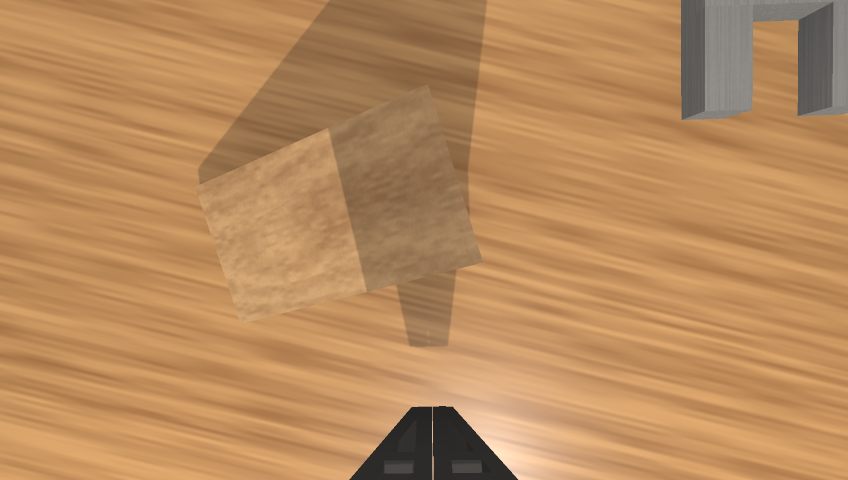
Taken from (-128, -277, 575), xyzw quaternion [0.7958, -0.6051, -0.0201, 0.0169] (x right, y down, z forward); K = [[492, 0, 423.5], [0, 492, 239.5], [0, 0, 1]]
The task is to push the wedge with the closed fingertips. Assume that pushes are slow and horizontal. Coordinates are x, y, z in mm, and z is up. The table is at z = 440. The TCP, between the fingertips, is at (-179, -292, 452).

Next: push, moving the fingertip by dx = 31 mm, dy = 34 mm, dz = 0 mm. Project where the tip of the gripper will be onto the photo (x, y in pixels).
(337, 268)

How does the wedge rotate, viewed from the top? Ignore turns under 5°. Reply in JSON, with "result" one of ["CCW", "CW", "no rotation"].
{"result": "CW"}

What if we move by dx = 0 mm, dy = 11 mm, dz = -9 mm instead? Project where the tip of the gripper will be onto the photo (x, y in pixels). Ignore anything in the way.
(393, 396)
